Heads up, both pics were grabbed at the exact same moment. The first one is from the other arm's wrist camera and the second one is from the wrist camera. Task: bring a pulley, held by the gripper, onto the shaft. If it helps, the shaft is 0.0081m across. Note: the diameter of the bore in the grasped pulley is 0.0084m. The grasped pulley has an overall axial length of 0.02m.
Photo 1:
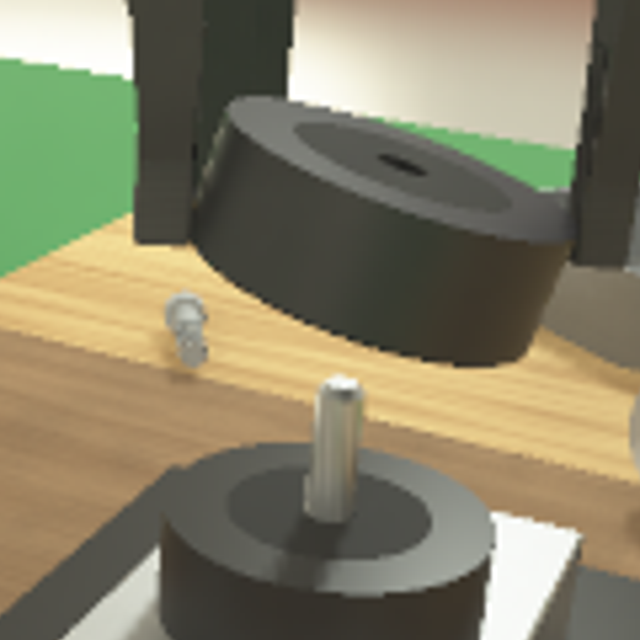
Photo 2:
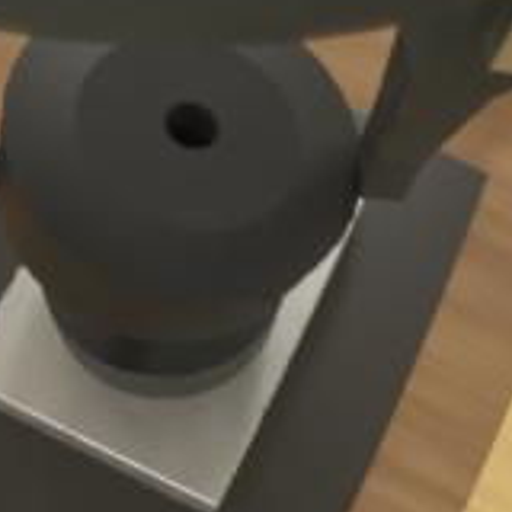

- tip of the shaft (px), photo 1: [342, 382]
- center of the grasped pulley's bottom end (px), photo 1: [357, 286]
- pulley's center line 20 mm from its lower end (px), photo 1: [402, 166]
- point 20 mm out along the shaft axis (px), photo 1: [354, 265]
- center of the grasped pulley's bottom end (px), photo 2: [160, 186]
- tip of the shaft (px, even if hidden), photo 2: [163, 205]
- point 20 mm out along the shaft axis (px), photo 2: [161, 152]
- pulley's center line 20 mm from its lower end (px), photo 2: [191, 126]
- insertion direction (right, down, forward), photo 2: [0.01, 0.22, 0.98]
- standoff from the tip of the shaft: 18.5 mm
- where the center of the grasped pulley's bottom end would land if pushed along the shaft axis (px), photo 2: [161, 233]
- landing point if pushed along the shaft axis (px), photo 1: [345, 396]

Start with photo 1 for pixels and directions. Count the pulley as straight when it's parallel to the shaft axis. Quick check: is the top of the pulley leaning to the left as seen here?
No.

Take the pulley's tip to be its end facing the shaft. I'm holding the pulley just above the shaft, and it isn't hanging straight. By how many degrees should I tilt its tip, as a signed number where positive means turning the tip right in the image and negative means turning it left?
14°

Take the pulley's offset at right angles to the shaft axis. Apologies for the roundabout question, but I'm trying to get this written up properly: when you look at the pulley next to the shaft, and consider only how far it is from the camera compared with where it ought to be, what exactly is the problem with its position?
It's too close to the camera

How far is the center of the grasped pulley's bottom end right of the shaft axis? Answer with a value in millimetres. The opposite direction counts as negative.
0.7
